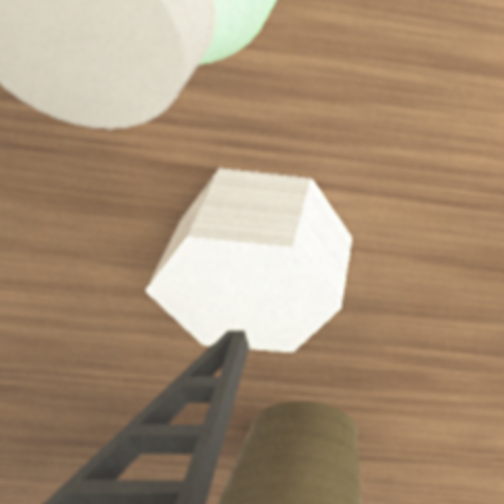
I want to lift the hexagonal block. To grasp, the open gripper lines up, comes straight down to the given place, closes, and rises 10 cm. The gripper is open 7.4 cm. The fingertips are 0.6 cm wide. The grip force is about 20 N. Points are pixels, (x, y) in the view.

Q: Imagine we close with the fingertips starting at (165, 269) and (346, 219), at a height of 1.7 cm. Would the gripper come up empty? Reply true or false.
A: false
